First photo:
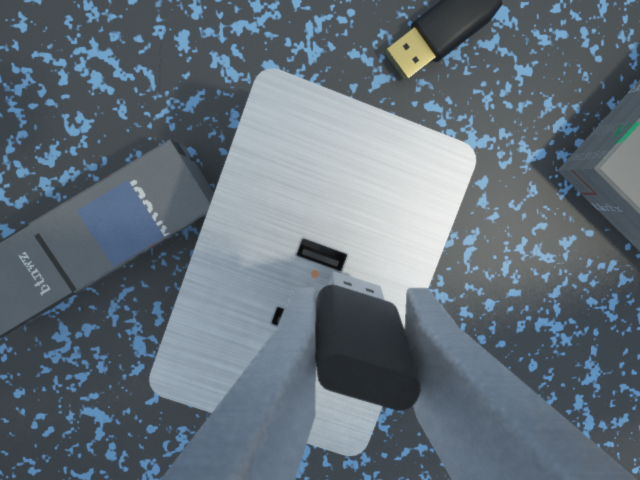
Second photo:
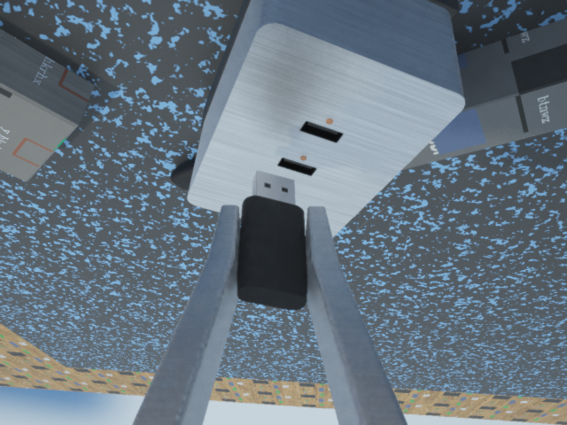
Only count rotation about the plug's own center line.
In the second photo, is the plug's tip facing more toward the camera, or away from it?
away

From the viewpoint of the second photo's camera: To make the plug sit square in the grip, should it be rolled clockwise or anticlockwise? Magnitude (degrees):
anticlockwise, 18°

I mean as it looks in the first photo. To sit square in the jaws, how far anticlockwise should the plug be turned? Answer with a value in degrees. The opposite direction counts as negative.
18

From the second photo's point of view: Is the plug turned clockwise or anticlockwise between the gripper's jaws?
clockwise
